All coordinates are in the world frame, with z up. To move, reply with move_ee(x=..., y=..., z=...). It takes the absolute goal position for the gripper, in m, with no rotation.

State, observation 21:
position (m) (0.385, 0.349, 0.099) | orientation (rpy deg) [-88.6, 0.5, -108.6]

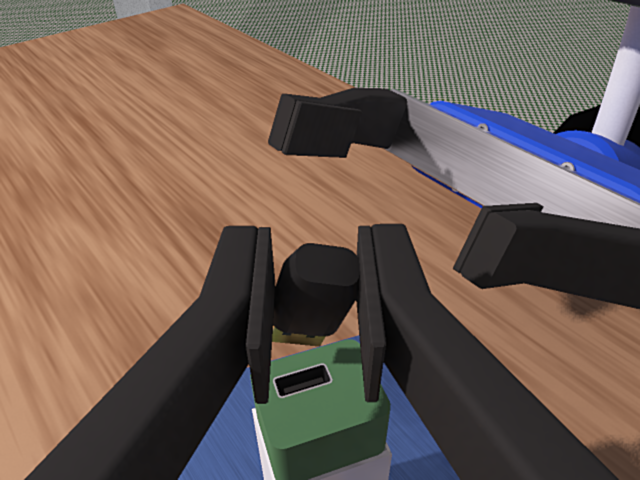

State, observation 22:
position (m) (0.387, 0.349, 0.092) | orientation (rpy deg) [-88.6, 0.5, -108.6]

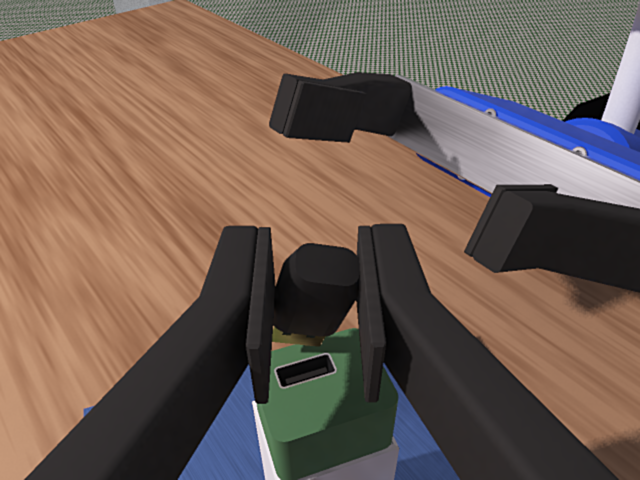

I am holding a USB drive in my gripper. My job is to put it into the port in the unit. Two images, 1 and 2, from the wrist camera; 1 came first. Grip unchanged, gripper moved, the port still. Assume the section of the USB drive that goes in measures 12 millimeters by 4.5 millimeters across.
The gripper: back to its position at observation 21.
move_ee(x=0.385, y=0.349, z=0.099)
